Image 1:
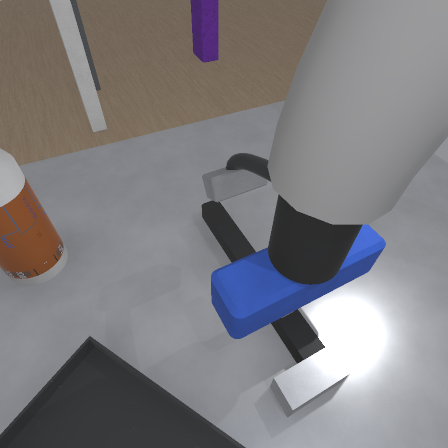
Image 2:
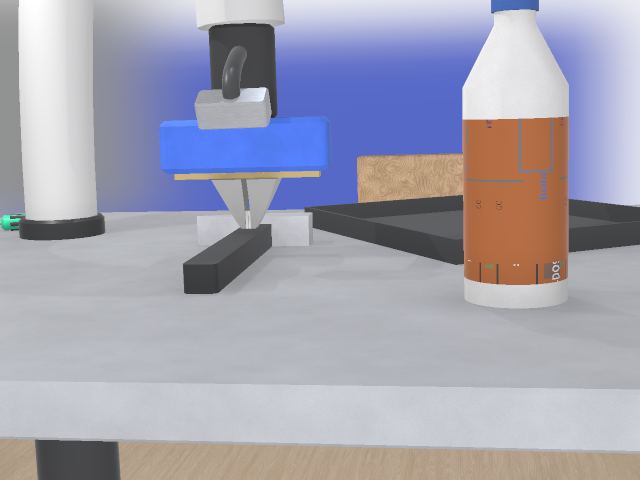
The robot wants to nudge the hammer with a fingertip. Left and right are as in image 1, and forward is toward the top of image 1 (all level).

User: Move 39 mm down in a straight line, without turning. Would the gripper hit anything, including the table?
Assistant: Yes.
